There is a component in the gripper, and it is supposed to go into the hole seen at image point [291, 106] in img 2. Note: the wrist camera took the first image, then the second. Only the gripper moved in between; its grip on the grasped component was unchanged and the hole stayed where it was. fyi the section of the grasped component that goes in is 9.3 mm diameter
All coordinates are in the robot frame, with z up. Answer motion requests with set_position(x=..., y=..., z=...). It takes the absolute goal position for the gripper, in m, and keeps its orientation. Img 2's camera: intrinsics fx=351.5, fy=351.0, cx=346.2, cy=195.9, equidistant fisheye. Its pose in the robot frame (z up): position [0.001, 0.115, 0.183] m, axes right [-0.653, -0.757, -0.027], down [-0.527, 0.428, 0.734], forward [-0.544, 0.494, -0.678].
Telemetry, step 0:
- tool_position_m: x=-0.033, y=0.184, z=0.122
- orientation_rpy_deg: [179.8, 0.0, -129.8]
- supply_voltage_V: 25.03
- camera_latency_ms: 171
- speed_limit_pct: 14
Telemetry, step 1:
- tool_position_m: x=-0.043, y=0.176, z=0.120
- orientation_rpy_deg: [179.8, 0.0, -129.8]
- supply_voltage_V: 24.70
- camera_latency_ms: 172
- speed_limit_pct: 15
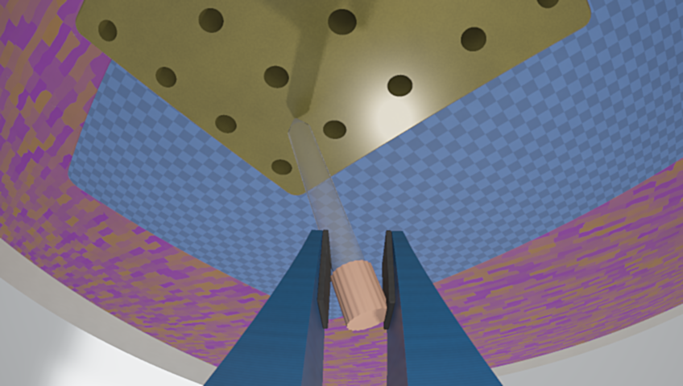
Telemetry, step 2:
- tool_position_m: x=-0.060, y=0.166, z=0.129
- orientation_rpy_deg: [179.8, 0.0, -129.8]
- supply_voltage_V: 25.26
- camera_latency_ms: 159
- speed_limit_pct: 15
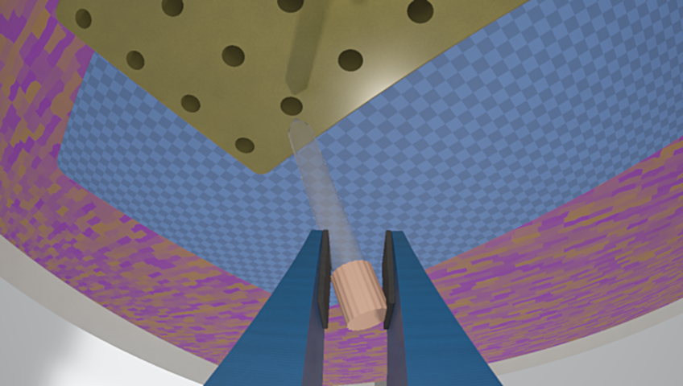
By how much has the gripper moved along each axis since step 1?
x=-0.017, y=-0.010, z=0.009
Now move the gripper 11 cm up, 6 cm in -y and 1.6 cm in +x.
set_position(x=-0.044, y=0.106, z=0.239)
